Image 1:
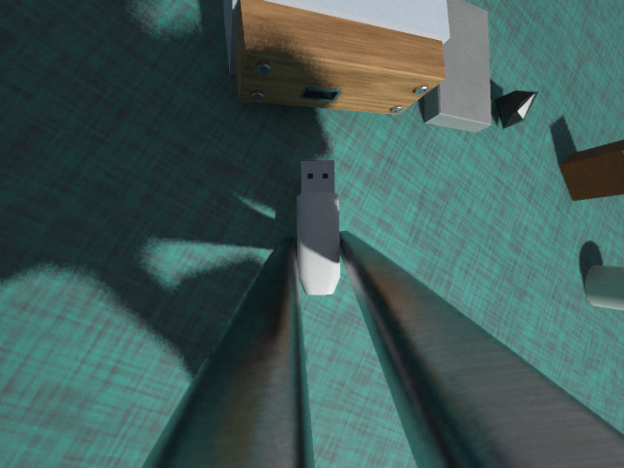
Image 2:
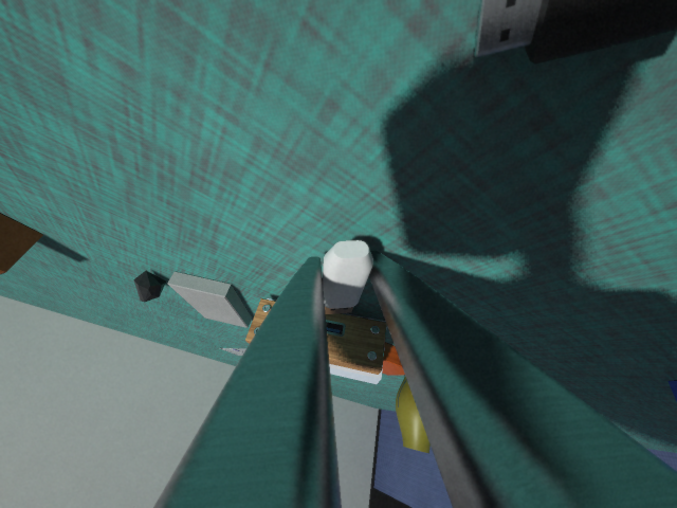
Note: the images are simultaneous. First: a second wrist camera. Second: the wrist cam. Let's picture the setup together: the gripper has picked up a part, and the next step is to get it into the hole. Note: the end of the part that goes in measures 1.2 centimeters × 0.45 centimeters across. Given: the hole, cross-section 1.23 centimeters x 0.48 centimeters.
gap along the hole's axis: 24.0 mm
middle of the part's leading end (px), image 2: (337, 308)
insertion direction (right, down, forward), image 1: [-0.10, -0.99, -0.01]
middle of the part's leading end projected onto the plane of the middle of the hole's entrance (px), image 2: (338, 326)
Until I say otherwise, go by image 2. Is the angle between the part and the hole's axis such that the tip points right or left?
left
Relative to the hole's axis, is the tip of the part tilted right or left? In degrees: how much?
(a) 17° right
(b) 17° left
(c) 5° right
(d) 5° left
d
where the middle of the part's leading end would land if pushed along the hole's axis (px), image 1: (310, 95)
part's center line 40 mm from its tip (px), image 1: (318, 273)
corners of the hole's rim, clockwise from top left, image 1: (306, 88), (338, 92), (332, 99), (302, 96)
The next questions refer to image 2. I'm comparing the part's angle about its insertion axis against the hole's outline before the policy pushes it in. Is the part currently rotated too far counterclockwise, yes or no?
Yes.
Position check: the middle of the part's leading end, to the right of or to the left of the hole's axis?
right
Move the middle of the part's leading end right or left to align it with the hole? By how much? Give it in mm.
left, 3.6 mm
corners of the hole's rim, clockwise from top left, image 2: (320, 320), (343, 325), (341, 334), (318, 329)
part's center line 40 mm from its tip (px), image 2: (348, 262)
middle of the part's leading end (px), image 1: (317, 162)
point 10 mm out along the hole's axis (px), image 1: (323, 122)
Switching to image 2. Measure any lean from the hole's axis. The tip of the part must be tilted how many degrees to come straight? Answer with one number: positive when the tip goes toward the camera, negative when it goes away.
+2°
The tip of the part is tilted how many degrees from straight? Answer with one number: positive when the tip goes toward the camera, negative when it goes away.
-2°
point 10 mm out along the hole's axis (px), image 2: (330, 321)
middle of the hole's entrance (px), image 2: (331, 327)
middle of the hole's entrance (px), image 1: (320, 94)
